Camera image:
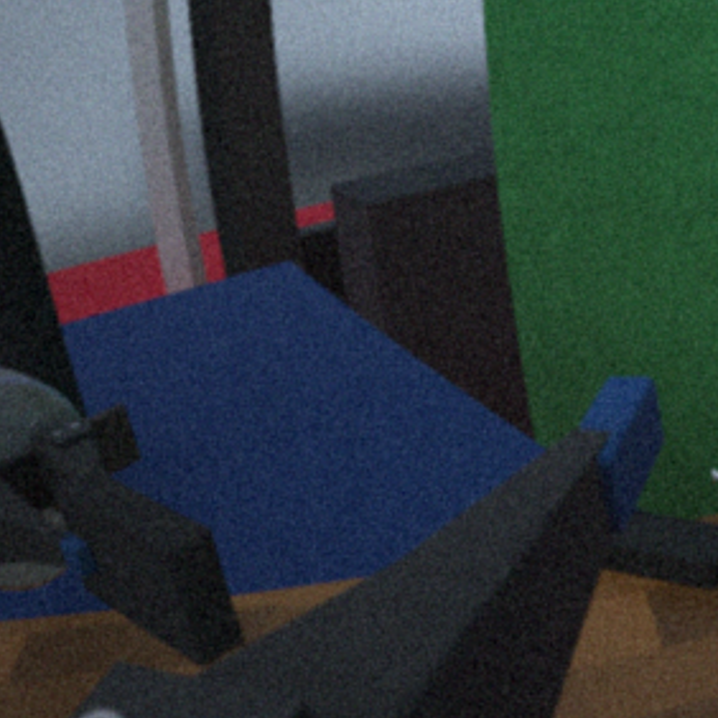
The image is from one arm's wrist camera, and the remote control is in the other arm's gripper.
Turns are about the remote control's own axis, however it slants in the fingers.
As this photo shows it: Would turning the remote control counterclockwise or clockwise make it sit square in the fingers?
counterclockwise
